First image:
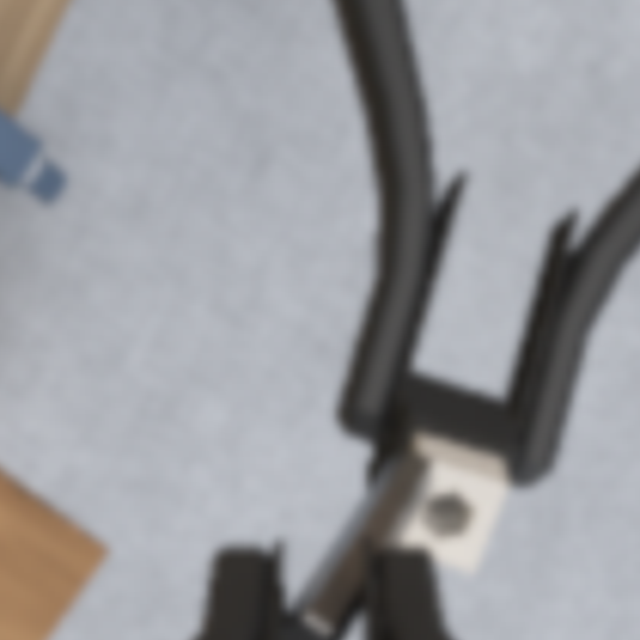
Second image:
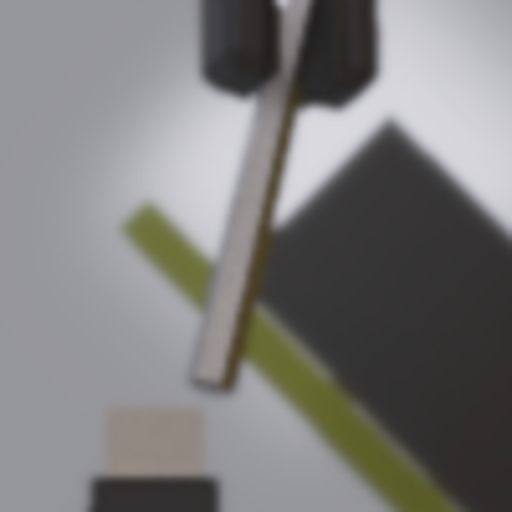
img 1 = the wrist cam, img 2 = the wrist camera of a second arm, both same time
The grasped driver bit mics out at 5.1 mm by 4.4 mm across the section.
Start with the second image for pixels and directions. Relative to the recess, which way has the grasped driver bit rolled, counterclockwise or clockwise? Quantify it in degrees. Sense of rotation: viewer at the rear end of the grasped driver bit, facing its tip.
Can't tell exactly from this view: probably between 5.0° counterclockwise and 36.0° counterclockwise. I'd look again from closer, or from another side.
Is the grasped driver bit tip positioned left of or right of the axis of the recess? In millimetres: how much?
Right, 5.4 mm
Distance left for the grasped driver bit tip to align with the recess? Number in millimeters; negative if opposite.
5.4
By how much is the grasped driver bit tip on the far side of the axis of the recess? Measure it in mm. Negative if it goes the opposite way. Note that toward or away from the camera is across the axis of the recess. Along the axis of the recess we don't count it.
-4.1
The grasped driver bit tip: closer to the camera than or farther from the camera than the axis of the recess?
Closer
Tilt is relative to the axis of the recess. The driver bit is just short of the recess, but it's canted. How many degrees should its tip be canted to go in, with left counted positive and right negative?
-13.1°
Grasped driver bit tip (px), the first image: (411, 470)
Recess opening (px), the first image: (447, 515)
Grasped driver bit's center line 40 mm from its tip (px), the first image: (320, 618)
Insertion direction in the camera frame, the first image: [0.00, -0.24, 0.97]
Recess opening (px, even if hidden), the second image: (155, 418)
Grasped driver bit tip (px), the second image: (210, 390)
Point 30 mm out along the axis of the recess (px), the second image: (157, 142)
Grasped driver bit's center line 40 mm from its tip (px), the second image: (293, 36)
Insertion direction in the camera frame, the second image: [-0.01, 0.95, -0.32]
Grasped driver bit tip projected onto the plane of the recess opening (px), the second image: (210, 409)
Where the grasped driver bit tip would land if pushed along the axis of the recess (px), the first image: (411, 464)
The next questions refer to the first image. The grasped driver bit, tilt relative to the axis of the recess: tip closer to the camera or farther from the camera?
Farther
